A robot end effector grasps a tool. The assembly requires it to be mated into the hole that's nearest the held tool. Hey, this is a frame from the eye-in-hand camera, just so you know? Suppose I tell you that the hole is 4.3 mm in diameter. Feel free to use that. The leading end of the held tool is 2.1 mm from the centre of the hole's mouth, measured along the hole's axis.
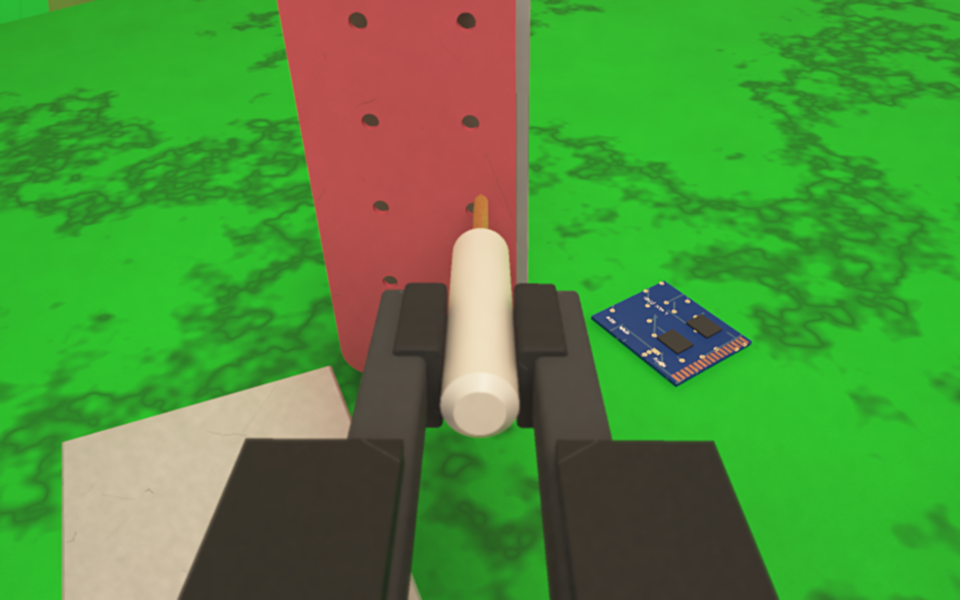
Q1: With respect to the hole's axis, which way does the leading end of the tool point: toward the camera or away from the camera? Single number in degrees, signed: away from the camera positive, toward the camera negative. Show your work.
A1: If it were straight, the tool would be seen about 32° from end-on
It's seen about 20° from end-on
Its back end leans 32 - 20 = 12° toward the camera, so its leading end points away from the camera
So: +12
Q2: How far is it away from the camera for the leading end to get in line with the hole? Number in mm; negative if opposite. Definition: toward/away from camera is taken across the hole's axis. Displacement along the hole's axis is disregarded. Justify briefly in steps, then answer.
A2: Leading end at (480, 194), hole at (473, 209)
Gap along the axis ≈ 2.1 mm
Pushed straight in, it lands at (481, 190)
Its miss has a component of 20.4 px toward the camera
Scale that way ≈ 3.35 px/mm
Offset = 20.4 / 3.35 = 6.1 mm
So: +6.1
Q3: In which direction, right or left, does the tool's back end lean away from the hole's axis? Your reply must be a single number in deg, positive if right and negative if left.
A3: +3
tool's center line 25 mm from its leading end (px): (480, 233)
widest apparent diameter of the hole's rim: 17 px
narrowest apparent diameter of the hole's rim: 14 px
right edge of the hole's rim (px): (482, 211)
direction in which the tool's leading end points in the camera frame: [0.00, -0.46, 0.89]
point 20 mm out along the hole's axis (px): (465, 254)
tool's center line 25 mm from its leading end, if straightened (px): (470, 252)
